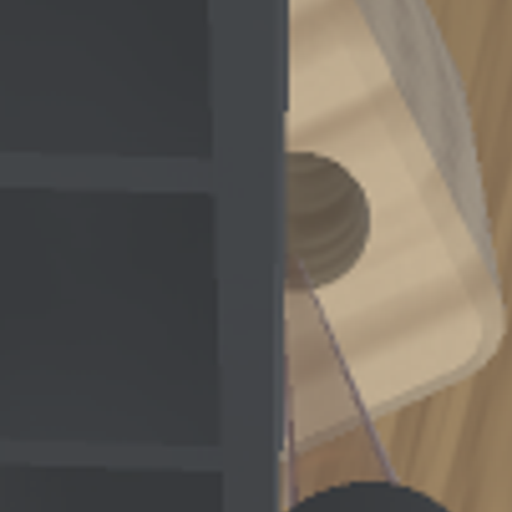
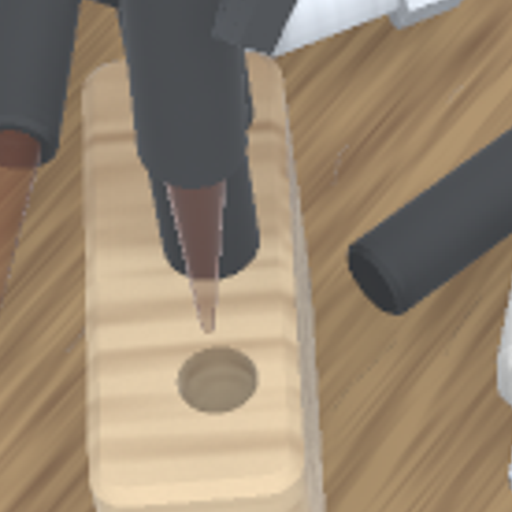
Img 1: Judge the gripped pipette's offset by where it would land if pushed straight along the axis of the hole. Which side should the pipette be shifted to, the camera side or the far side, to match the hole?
The far side, 0.9 mm.
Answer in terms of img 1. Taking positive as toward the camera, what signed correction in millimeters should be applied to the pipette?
-0.9 mm
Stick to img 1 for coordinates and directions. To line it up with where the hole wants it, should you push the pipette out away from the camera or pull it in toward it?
Push out
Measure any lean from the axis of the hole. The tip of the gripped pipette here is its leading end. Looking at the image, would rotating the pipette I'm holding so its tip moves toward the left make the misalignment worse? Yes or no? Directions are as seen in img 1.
Yes
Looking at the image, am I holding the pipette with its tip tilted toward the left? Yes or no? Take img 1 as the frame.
Yes
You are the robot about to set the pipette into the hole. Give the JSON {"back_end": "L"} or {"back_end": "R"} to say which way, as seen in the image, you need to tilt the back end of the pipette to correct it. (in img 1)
{"back_end": "L"}
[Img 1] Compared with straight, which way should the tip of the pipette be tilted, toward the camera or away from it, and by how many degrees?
Away from the camera, 3°
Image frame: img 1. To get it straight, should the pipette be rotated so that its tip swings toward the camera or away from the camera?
Away from the camera
